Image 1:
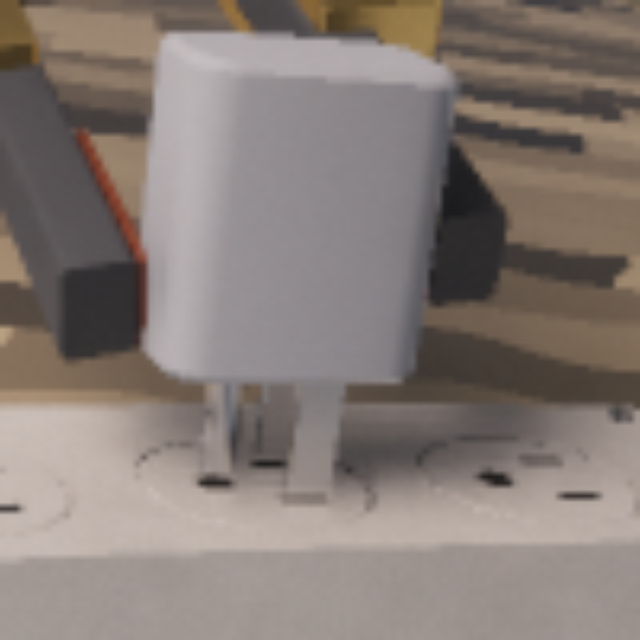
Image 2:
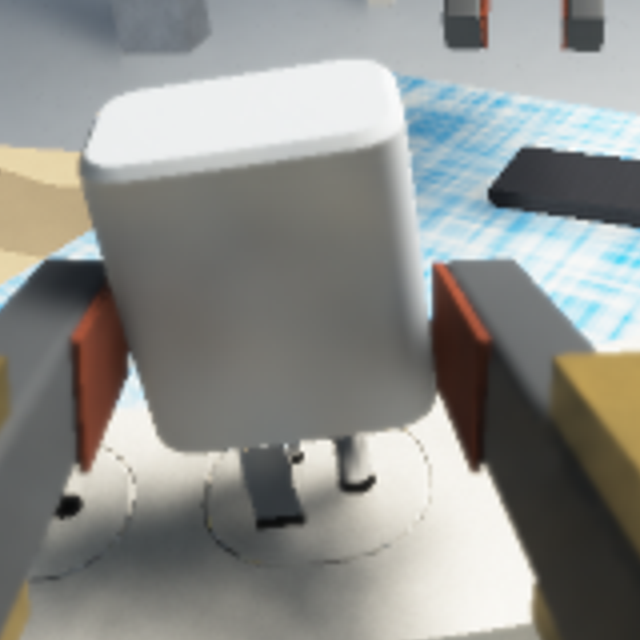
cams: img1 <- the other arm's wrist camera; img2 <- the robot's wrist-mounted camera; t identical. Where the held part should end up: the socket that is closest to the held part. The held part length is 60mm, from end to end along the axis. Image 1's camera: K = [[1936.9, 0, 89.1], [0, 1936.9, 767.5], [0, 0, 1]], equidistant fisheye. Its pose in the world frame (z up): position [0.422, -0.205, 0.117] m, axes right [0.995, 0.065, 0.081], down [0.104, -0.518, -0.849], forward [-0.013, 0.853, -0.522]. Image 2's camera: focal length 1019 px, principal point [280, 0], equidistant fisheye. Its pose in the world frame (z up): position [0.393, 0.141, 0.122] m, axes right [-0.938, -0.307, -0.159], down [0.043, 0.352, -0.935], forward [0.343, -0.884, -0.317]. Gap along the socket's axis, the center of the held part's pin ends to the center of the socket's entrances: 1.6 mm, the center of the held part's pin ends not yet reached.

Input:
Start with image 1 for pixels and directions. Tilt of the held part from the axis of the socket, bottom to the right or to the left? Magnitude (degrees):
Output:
0 deg

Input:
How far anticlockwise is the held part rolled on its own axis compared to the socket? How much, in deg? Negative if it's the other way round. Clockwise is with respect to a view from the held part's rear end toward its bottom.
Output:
0
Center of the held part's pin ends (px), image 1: [256, 471]
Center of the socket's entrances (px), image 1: [255, 482]
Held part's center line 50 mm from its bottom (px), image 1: [301, 121]
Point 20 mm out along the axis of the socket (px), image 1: [272, 347]
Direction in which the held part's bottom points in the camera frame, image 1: [-0.09, 0.85, 0.52]
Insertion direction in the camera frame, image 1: [-0.08, 0.85, 0.52]
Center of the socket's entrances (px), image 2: [316, 486]
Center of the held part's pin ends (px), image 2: [314, 478]
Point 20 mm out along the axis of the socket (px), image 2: [295, 384]
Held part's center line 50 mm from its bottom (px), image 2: [252, 182]
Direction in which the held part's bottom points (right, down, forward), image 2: [0.16, 0.93, 0.32]
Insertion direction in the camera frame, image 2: [0.16, 0.93, 0.32]
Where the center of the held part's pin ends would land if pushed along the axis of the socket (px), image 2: [316, 486]
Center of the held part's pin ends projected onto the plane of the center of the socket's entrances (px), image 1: [255, 482]

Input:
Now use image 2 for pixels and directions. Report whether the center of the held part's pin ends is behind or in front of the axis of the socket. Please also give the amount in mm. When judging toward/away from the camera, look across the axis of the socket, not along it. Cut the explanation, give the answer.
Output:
0.0 mm
